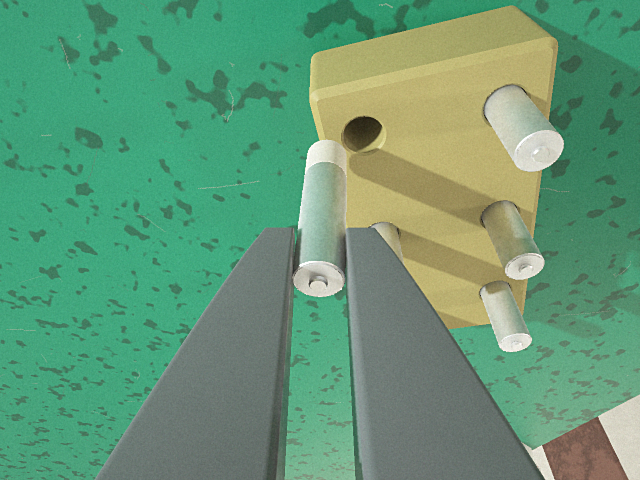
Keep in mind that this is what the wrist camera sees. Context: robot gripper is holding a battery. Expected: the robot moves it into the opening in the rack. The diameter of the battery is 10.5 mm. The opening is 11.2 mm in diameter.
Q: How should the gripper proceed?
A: Tilt the battery's rear end 3.0° right, pivoting on its tip. Shift the battery 10 mm right and 2 mm to the near side. Then push it straight in.
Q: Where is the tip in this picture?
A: [327, 156]
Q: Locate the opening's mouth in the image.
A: [363, 136]
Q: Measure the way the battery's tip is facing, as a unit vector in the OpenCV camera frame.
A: [0.05, -0.69, 0.72]
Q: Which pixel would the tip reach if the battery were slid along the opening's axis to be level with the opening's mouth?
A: [326, 145]
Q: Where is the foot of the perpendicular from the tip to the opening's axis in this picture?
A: [365, 146]
